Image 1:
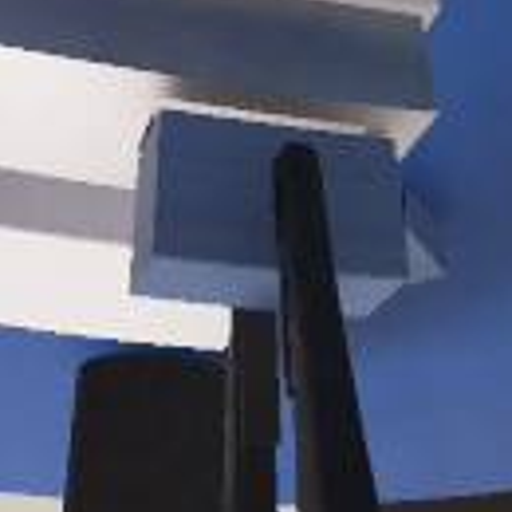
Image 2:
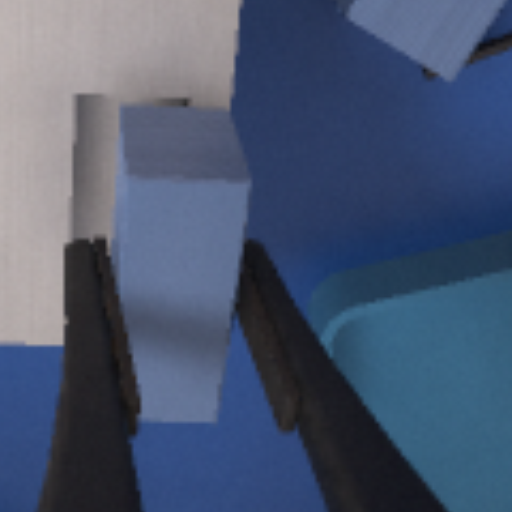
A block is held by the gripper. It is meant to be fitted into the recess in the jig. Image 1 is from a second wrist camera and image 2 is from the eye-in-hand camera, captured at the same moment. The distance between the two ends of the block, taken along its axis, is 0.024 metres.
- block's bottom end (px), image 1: (265, 148)
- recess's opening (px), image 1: (261, 141)
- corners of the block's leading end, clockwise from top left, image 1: (162, 107), (390, 138), (355, 182), (141, 155)
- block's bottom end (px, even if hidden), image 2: (164, 222)
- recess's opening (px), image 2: (124, 213)
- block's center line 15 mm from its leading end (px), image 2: (171, 273)
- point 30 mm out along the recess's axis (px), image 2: (130, 321)
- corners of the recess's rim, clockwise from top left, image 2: (75, 93), (189, 99), (167, 320), (66, 316)
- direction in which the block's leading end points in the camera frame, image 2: [0.08, -0.50, 0.86]
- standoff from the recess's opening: 0.005 m
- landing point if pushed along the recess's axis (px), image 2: (162, 207)
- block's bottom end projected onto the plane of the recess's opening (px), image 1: (264, 122)
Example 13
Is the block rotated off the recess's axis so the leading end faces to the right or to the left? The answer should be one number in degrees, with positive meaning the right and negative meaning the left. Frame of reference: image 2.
0
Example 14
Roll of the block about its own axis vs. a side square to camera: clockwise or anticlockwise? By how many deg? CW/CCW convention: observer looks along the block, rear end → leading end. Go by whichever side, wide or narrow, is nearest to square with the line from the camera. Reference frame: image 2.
11° clockwise
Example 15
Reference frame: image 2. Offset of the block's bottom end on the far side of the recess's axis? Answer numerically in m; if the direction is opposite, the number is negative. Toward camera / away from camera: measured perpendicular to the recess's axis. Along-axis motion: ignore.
0.000
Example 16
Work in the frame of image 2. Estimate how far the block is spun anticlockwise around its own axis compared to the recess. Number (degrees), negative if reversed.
0
